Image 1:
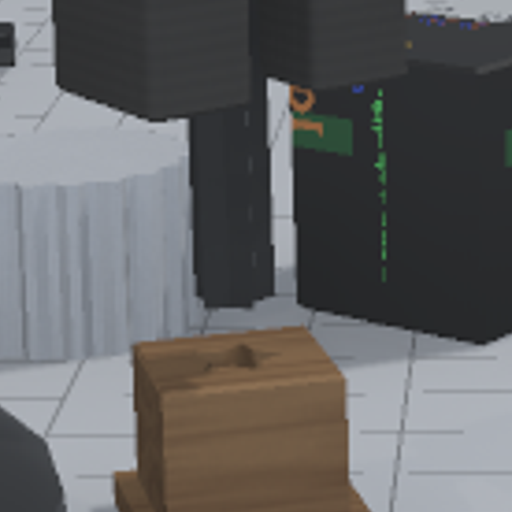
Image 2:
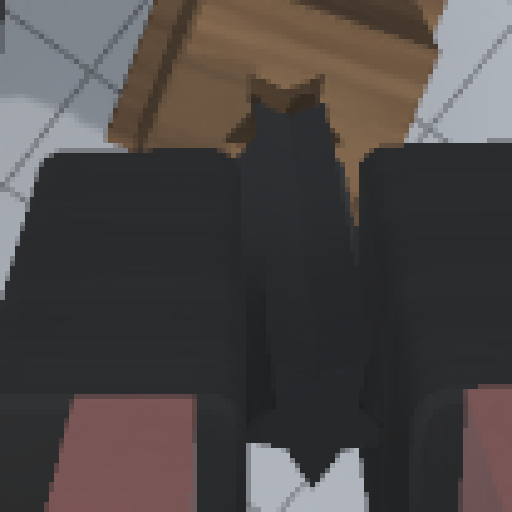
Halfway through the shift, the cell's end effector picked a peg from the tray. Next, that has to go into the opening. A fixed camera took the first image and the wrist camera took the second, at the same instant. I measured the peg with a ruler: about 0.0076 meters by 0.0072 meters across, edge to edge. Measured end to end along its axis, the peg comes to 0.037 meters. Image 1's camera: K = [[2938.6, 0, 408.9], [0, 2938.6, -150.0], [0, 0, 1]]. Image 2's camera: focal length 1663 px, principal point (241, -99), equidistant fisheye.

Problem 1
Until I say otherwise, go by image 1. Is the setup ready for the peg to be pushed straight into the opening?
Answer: Yes. It's lined up and straight, so slide it straight in.
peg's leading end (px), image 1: (233, 300)
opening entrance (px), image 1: (236, 357)
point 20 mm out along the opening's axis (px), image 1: (229, 148)
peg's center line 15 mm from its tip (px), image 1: (227, 143)
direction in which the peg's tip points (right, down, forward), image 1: [0.03, 0.99, 0.14]
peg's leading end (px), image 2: (287, 146)
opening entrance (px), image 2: (284, 123)
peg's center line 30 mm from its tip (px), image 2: (309, 353)
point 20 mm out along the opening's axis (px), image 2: (297, 236)
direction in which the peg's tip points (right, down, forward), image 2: [-0.01, -0.20, 0.98]
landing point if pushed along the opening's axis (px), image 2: (284, 120)
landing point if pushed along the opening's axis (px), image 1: (235, 357)
